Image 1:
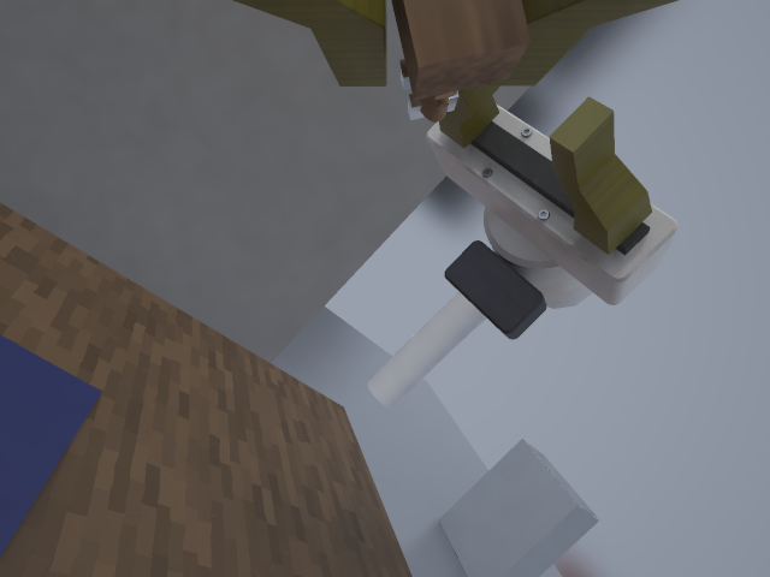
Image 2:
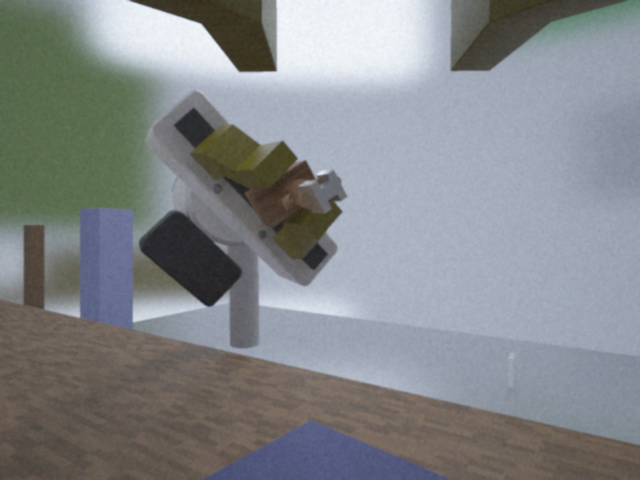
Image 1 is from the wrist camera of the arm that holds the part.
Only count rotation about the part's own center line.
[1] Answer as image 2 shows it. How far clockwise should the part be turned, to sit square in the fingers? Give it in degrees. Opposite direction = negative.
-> -13
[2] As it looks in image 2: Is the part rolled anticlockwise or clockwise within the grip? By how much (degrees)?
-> Clockwise, 13°
